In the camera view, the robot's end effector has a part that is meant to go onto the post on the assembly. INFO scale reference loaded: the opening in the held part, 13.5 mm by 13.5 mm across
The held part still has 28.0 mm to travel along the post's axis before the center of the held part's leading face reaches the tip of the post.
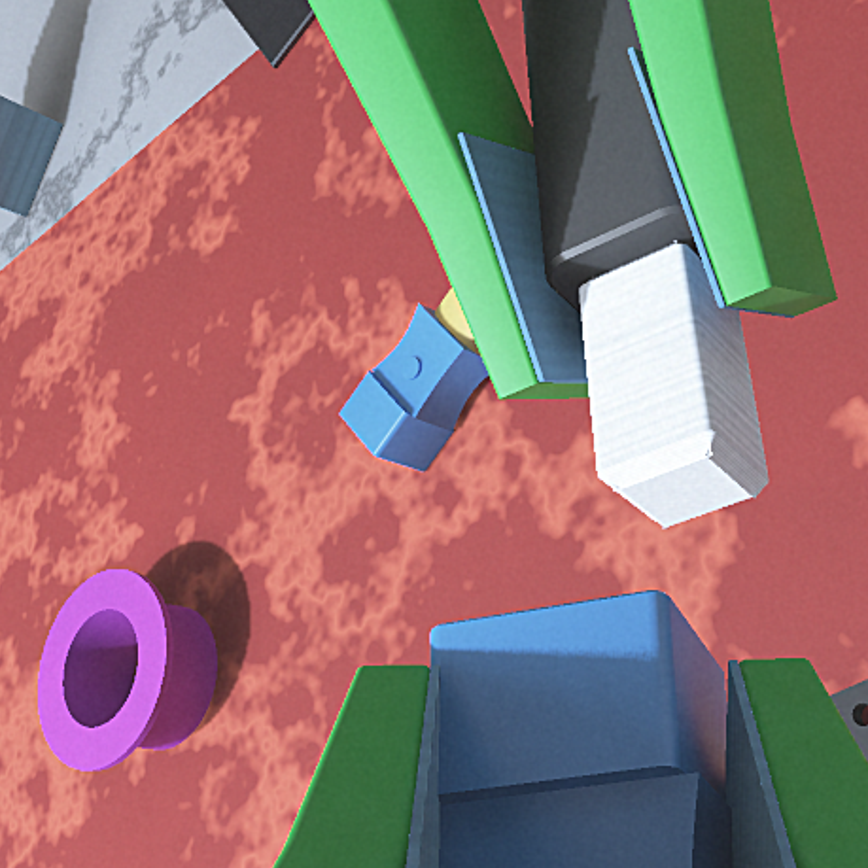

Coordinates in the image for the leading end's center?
(582, 649)

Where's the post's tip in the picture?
(686, 493)

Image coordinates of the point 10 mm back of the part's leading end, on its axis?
(586, 785)

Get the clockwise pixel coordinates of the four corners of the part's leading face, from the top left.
(424, 624), (664, 585), (727, 673), (512, 704)

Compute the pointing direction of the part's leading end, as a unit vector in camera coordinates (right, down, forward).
[-0.02, -0.84, 0.55]

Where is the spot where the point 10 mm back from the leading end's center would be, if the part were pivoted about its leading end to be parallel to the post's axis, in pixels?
(594, 783)

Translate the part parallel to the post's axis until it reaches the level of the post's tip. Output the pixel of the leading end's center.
(555, 339)

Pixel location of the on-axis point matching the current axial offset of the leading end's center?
(724, 768)

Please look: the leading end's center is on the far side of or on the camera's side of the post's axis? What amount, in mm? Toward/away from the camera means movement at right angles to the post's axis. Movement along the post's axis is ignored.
Camera's side, 29 mm

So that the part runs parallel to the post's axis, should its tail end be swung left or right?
Right

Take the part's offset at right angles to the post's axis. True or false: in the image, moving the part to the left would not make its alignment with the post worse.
False

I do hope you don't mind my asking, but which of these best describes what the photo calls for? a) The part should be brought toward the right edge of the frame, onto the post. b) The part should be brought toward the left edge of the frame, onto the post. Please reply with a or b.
a

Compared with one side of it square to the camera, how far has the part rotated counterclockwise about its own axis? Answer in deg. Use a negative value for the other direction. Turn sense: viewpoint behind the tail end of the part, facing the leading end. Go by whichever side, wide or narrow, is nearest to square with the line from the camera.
+18

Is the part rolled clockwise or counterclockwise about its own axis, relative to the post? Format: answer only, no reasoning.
Clockwise

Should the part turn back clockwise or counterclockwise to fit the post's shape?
counterclockwise

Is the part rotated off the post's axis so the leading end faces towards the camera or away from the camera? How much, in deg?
Towards, 2°

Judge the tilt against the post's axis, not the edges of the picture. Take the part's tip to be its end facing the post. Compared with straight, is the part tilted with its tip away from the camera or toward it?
It's tilted with its tip toward the camera.
